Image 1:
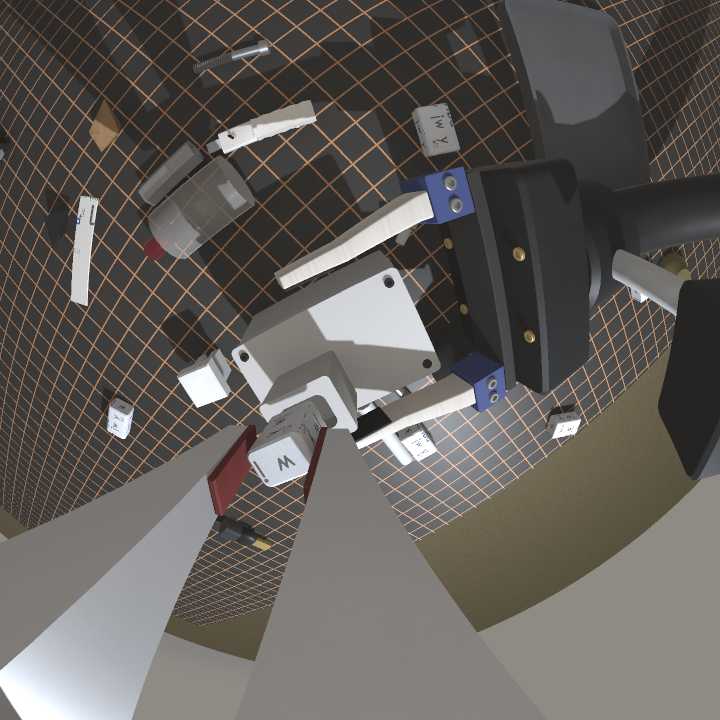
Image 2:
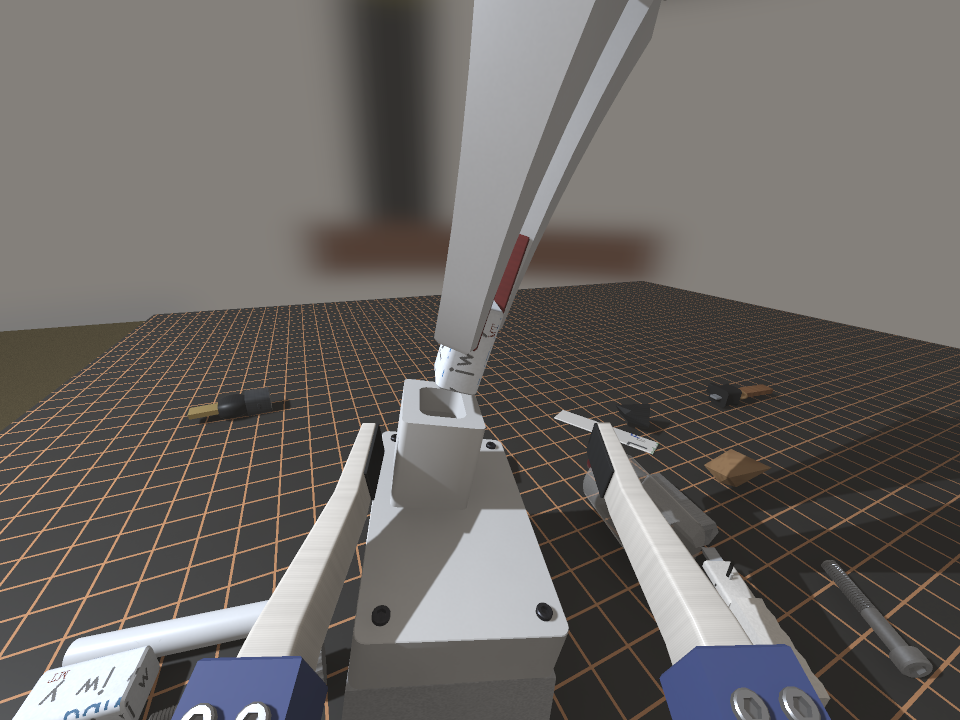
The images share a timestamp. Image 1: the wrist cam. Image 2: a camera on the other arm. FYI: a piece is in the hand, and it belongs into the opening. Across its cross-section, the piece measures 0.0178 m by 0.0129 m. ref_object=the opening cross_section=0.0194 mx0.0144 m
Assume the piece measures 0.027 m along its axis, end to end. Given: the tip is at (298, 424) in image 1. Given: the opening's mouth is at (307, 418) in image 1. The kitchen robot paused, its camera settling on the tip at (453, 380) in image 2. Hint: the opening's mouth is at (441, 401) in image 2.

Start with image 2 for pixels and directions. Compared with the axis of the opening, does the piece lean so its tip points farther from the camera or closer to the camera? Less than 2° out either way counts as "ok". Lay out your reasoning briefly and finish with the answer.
Tip at (453, 380)
10 mm back along its center line: (463, 351)
If it were straight, that would be at (459, 350)
The difference has a component of 0.1 px closer to the camera
At about 1.05 px/mm, that's 0.1 / 1.05 = 0.1 mm
Its back end leans asin(0.1 / 10) = 1° that way, so its tip points farther from the camera
So: ok
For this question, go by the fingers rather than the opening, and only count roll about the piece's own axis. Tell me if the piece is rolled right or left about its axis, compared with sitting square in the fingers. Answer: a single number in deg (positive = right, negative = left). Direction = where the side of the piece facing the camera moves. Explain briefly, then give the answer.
Across its tip, its midline runs from (436, 376) to (470, 383)
Square in the fingers, that would run from (438, 373) to (470, 387)
So it's rolled about 26° right
So: 26
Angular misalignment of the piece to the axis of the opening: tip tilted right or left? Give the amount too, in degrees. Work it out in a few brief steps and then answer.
Tip at (453, 380)
10 mm back along its center line: (463, 351)
If it were straight, that would be at (459, 350)
The difference has a component of 3.6 px right
At about 3.23 px/mm, that's 3.6 / 3.23 = 1.1 mm
Its back end leans asin(1.1 / 10) = 6° that way, so its tip points left
So: 6° left
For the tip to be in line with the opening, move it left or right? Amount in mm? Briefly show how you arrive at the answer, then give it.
Tip at (453, 380), opening at (441, 401)
Gap along the axis ≈ 7.6 mm
Pushed straight in, it lands at (449, 401)
Its miss has a component of 7.8 px right
Scale that way ≈ 3.1 px/mm
Offset = 7.8 / 3.1 = 2.5 mm
So: 2.5 mm left
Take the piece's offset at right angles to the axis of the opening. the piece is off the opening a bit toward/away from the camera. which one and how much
away, 1.6 mm
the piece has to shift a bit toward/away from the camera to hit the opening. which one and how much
toward, 1.6 mm
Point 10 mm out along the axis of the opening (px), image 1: (304, 432)
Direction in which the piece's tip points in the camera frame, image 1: [0.00, -0.20, 0.98]
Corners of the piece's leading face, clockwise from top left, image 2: (435, 365), (467, 372), (474, 396), (437, 388)
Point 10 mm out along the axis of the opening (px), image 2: (447, 373)
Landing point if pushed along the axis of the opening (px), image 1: (301, 414)
